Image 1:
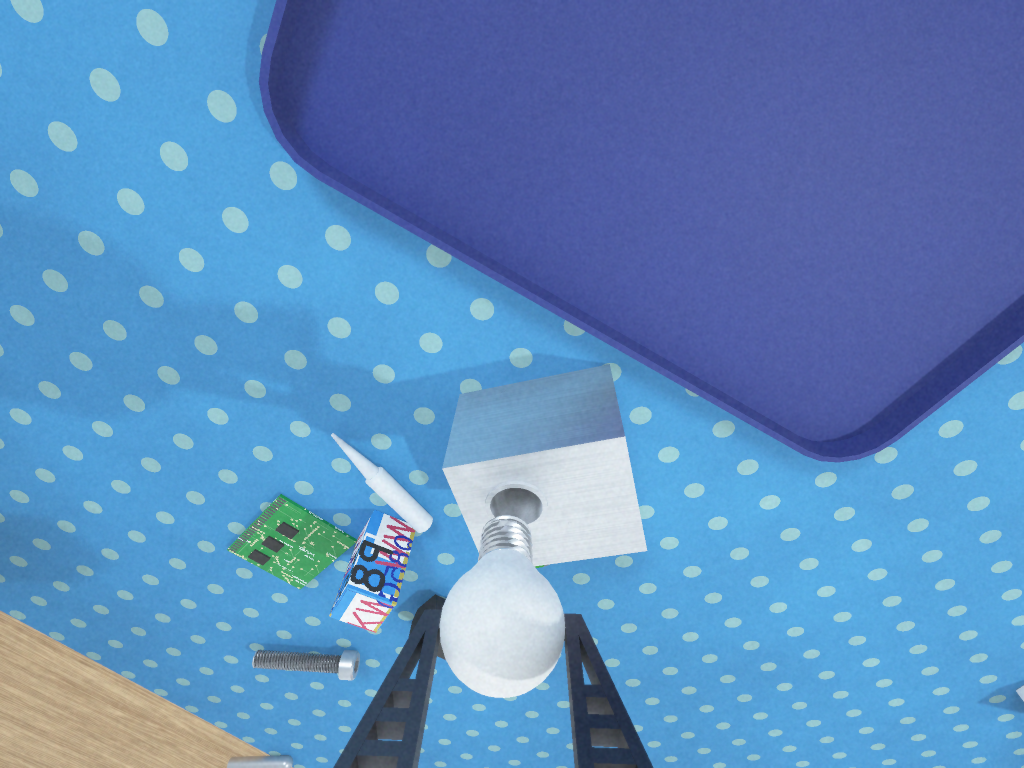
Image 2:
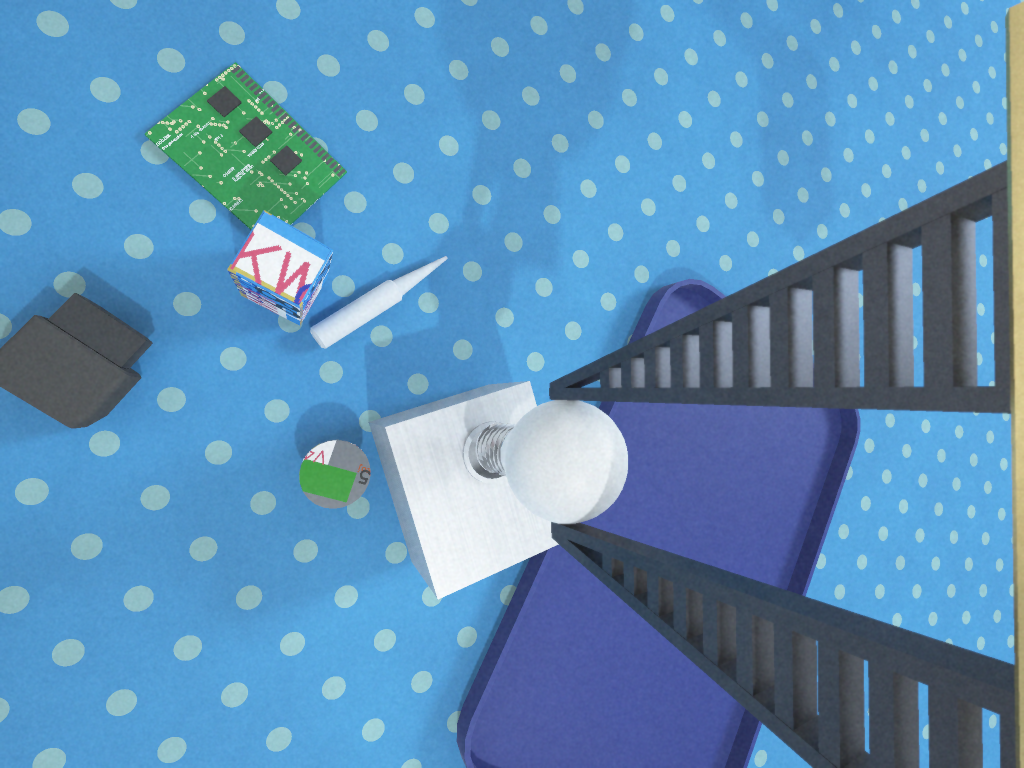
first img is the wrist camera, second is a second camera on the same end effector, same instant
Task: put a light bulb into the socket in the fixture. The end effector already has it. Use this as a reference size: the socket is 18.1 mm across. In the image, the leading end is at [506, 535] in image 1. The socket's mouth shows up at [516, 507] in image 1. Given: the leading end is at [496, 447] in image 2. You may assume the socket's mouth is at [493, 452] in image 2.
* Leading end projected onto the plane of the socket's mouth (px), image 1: [508, 511]
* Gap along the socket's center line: 10.3 mm
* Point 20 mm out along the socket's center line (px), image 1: [513, 554]

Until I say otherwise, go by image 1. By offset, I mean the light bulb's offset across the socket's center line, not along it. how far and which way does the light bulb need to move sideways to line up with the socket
2.6 mm right
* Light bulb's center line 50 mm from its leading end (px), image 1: [500, 668]
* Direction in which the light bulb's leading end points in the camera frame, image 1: [0.02, -0.39, 0.92]
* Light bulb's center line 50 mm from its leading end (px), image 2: [597, 466]
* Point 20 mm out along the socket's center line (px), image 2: [515, 458]

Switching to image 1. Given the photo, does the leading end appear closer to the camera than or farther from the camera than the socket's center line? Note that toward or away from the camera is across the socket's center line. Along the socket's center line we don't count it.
Farther

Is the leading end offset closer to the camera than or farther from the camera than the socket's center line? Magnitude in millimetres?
Farther, 2.5 mm

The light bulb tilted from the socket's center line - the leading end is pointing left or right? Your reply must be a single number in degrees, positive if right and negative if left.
-1.0

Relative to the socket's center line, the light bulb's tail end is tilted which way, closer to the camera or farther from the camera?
Closer
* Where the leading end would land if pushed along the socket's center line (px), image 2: [486, 445]
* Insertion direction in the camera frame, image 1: [0.05, -0.54, 0.84]

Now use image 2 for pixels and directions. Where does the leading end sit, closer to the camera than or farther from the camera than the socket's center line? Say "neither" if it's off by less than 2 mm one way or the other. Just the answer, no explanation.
Closer

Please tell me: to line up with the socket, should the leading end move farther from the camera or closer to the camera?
Farther
